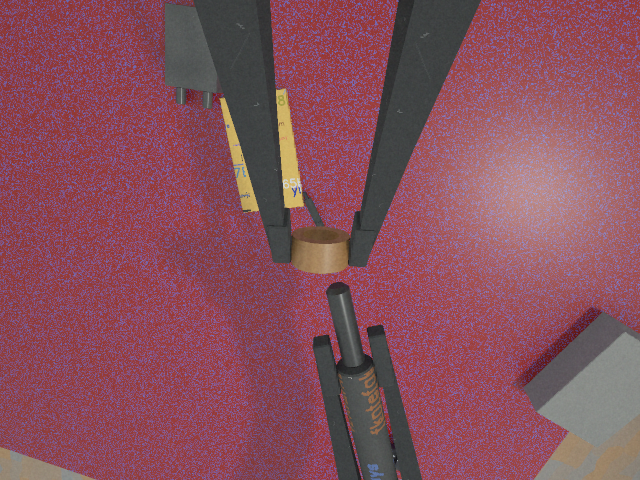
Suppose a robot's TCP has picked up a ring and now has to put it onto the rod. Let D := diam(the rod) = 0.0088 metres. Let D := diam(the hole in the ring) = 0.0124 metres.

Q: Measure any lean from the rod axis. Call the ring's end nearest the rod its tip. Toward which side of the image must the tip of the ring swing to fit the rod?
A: Right
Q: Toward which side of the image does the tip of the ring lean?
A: Left
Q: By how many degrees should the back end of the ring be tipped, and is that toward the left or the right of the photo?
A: 15°, toward the left.
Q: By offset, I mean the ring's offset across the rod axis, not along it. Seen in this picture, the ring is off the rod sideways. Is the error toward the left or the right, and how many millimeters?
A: Toward the left, 4.1 mm
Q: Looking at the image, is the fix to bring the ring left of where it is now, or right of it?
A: The fix is to bring it right.
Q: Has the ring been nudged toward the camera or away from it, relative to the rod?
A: Toward it
